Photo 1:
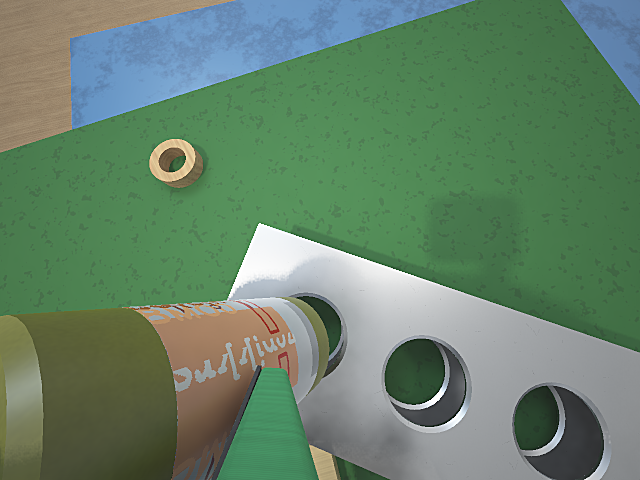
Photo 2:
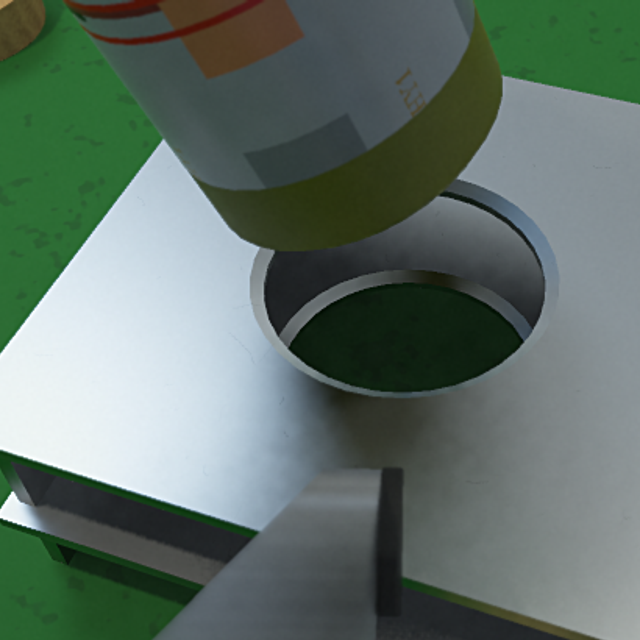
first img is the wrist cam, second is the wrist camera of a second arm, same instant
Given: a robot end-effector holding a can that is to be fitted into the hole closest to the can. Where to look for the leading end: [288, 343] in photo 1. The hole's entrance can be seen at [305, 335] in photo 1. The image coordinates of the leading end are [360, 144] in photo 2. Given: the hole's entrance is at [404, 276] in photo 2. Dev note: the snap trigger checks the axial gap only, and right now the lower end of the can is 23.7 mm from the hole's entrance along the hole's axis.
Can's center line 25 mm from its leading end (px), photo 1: [252, 358]
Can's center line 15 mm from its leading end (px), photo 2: [310, 54]
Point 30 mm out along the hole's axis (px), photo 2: [399, 112]
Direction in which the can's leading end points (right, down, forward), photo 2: [0.39, 0.54, 0.75]
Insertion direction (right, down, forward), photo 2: [0.02, 0.57, 0.82]
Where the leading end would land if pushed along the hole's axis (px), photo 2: [368, 269]
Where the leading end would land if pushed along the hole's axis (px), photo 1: [295, 333]
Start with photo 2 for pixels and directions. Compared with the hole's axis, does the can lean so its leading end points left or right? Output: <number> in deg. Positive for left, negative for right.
-22
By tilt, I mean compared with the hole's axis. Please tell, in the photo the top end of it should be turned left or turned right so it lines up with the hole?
right
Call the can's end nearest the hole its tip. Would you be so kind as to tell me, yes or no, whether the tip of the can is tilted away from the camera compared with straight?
No
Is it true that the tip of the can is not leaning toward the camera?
No
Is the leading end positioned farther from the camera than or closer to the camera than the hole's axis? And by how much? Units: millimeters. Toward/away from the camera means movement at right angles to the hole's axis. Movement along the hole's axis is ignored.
1.7 mm farther
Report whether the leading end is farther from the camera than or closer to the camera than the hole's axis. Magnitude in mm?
1.7 mm farther
